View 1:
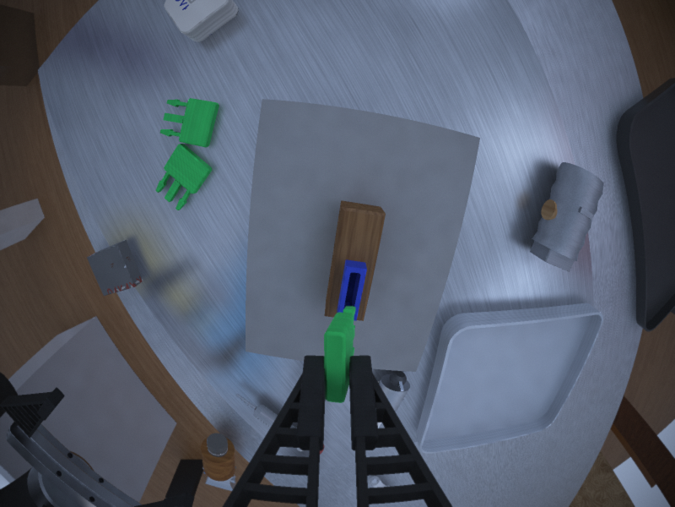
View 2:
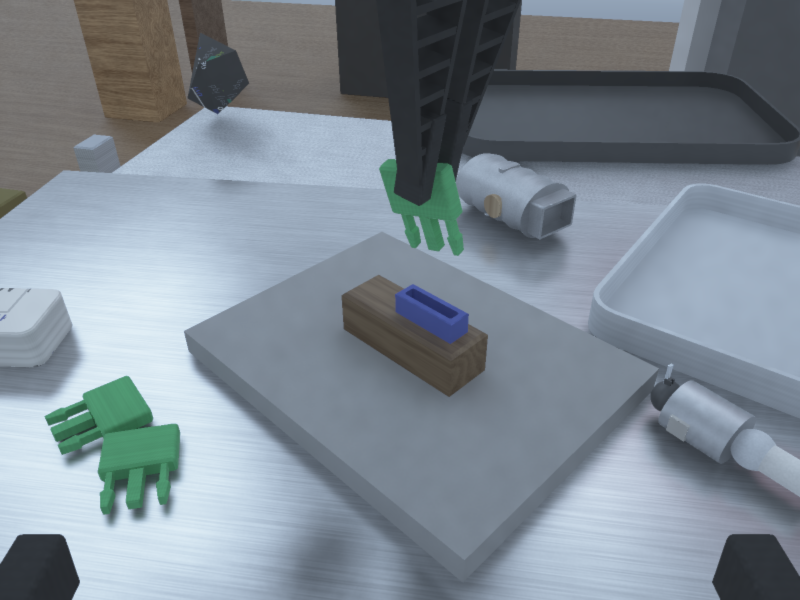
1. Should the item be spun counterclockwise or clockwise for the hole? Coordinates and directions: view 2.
Clockwise
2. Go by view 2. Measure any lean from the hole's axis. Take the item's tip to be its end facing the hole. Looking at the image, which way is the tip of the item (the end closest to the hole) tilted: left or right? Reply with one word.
right
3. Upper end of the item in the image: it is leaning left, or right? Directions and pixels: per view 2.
left
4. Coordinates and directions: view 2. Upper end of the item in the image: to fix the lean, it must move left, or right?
right
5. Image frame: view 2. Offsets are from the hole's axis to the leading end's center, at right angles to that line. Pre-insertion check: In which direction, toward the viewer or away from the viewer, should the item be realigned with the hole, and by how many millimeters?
Away from the viewer, 2.9 mm
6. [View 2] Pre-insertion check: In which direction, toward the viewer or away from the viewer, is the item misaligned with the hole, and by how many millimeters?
Toward the viewer, 2.9 mm
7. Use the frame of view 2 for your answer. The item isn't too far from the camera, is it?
No, it isn't.
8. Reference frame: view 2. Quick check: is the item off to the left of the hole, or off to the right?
It's off to the right.
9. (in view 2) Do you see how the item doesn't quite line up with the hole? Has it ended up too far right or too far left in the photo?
It's ended up too far right.
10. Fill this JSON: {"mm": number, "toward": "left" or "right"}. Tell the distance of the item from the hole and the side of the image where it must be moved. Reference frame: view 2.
{"mm": 1.7, "toward": "left"}
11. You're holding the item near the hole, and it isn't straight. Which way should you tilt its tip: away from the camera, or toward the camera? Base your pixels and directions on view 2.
toward
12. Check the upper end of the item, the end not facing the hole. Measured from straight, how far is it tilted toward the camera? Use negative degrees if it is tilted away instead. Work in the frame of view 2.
3°
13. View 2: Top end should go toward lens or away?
away
